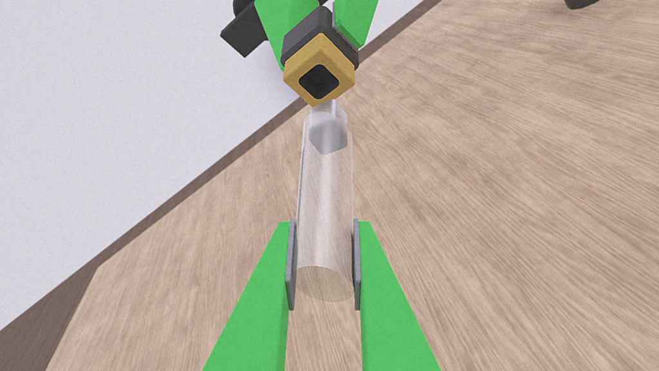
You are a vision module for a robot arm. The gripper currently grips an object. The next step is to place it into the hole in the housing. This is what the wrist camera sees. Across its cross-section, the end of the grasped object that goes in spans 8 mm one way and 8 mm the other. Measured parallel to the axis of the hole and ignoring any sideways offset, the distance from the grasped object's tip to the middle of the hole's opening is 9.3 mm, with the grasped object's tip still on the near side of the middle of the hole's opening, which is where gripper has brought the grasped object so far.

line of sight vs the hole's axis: 33.2 degrees
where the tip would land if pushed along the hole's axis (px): [329, 92]

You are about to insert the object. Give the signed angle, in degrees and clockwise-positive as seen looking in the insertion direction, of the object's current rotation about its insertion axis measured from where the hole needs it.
+11.7°

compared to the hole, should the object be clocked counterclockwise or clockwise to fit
counterclockwise
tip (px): [328, 112]

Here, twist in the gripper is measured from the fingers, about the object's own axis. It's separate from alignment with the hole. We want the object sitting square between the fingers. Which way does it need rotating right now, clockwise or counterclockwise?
It needs rotating clockwise, by 29.0°.
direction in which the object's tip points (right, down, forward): [0.02, -0.77, 0.64]
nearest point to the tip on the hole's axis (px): [318, 101]
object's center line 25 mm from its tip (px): [326, 183]

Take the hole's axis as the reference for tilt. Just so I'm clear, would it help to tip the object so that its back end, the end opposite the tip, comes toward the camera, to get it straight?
Yes

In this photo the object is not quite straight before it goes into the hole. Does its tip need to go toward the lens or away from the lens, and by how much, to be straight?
Away from the lens, 5.4°

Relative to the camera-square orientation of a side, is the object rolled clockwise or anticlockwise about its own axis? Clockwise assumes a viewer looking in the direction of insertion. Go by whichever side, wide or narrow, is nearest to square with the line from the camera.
anticlockwise

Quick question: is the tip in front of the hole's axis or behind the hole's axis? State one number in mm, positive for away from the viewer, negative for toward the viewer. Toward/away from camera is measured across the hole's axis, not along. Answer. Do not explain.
3

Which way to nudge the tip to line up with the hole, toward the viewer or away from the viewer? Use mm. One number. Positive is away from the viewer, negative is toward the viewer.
-3

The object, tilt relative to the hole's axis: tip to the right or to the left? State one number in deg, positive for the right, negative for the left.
0.5
